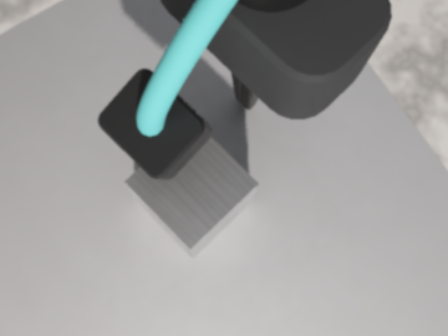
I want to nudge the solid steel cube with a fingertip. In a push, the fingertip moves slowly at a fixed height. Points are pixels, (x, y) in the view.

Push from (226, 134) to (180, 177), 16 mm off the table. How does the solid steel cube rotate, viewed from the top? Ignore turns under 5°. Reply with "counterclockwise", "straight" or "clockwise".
counterclockwise
